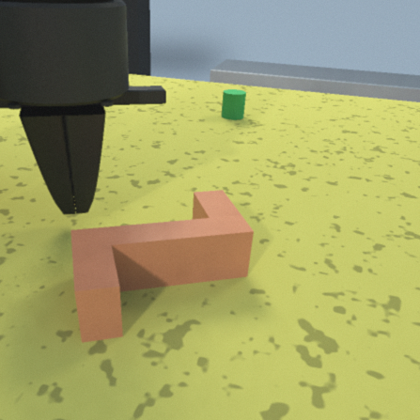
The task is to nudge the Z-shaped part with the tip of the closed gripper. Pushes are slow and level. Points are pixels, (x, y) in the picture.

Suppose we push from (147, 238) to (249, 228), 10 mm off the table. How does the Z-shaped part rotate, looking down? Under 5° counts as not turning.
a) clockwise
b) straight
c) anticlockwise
a
